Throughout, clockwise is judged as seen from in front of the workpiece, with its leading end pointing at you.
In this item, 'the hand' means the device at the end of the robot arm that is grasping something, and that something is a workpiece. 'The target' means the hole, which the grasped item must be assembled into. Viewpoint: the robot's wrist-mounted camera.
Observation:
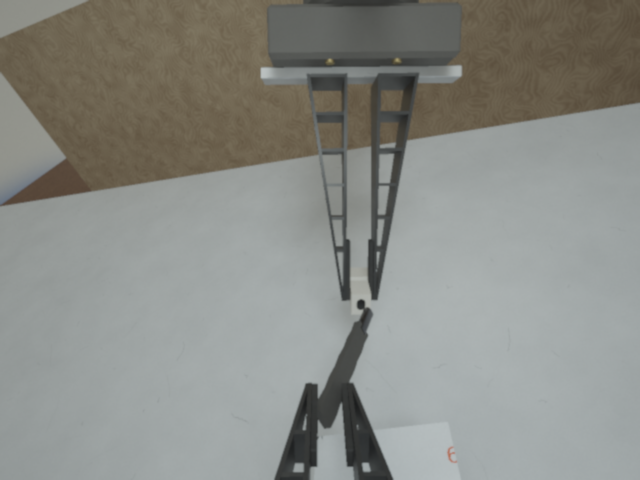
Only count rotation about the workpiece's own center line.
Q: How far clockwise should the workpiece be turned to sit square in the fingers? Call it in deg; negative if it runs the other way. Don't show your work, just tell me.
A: -30
